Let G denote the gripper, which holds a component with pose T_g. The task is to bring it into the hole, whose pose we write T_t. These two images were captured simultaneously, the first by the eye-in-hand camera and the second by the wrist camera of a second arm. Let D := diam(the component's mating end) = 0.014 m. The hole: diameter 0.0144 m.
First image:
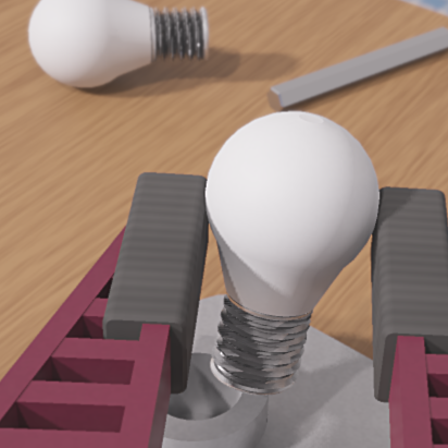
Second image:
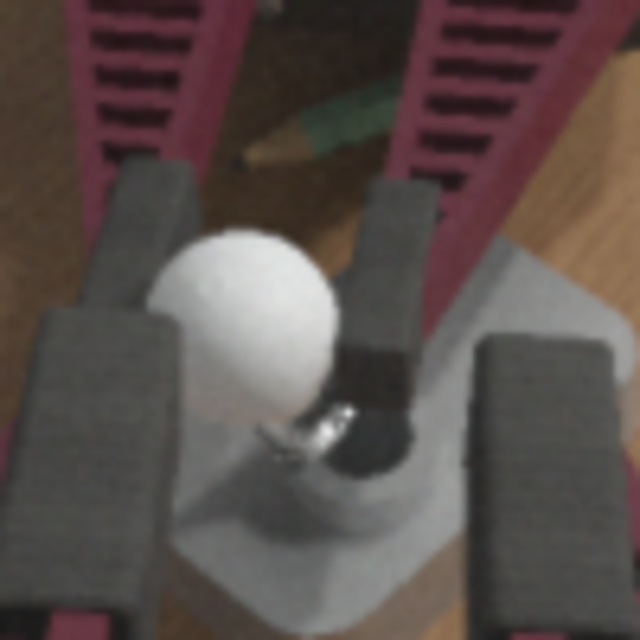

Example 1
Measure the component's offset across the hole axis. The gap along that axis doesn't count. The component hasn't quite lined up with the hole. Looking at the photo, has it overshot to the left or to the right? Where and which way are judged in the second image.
It has overshot to the left.

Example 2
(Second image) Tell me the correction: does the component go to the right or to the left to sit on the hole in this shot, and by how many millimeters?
To the right, 8.3 millimeters

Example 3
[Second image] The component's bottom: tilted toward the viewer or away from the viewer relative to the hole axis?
away

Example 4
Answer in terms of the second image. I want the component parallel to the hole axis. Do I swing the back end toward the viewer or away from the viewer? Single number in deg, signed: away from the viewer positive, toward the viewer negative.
+12

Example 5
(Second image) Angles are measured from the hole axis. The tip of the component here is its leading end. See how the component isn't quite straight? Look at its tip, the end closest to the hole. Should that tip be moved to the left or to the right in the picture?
Left

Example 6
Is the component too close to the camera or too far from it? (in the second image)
Too far
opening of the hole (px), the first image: (196, 385)
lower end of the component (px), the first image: (253, 372)
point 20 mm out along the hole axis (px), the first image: (198, 288)
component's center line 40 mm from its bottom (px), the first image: (308, 133)
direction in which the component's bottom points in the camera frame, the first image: [-0.24, 0.91, 0.33]
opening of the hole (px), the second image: (364, 438)
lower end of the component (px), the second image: (303, 418)
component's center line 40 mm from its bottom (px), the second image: (217, 294)
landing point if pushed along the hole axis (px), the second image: (305, 433)
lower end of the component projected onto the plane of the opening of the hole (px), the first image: (252, 388)

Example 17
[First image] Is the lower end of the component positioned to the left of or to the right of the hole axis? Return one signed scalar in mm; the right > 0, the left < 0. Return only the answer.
+8.6

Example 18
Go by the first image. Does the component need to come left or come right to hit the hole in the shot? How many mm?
Left, 8.6 mm
